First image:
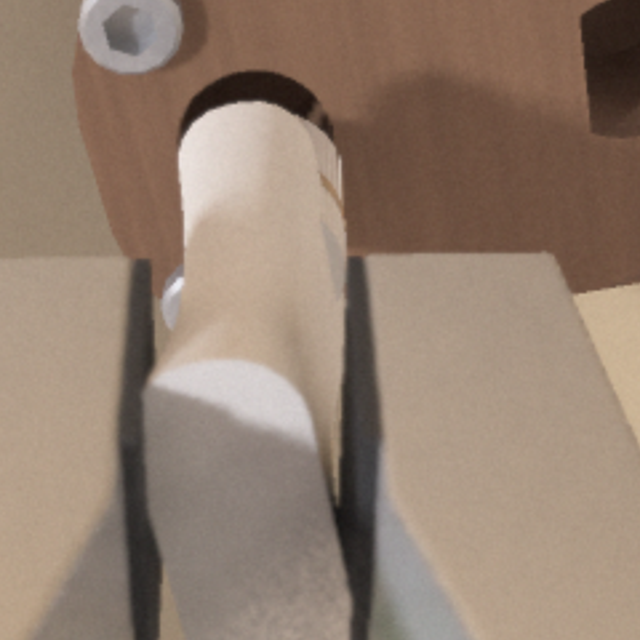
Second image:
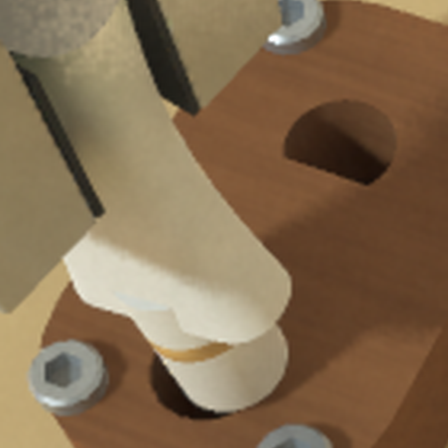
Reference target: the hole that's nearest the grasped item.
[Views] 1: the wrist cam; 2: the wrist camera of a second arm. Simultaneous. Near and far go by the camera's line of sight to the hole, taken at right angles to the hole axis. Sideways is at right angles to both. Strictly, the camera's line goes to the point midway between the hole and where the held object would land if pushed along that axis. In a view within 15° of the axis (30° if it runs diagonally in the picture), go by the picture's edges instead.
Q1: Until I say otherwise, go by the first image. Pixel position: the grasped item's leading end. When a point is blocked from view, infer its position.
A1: (271, 177)
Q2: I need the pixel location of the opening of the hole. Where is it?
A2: (255, 140)
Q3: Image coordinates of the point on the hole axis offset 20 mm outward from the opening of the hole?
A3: (257, 309)
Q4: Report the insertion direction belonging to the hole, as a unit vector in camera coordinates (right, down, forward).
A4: [0.02, -0.64, 0.77]
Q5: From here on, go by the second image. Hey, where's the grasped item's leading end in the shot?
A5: (236, 365)
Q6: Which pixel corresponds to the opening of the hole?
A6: (209, 367)
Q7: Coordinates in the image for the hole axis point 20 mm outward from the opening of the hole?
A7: (143, 230)
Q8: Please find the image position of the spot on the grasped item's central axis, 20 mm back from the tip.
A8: (140, 220)
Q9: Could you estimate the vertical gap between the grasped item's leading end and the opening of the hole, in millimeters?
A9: 0.8
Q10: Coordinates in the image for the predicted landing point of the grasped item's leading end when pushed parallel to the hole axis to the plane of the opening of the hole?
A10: (238, 370)
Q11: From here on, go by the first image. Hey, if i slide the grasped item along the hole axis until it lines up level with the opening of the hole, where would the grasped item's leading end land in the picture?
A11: (271, 171)
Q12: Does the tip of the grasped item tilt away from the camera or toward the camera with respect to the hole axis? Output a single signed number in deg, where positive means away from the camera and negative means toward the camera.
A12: 8
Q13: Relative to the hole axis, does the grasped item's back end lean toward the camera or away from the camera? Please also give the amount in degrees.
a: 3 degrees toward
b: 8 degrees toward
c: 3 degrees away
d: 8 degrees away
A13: b
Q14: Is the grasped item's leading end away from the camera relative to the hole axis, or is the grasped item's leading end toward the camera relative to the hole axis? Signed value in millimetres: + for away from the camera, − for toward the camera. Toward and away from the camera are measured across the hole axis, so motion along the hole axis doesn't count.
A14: 2.4
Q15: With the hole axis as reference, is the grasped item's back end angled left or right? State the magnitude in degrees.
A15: 2 degrees left
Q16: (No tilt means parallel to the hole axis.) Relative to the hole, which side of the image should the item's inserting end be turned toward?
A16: Left
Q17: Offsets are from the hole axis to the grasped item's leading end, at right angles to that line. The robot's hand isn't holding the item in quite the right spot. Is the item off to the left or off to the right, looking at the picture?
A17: It's off to the right.
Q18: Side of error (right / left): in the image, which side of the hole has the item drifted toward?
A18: Right
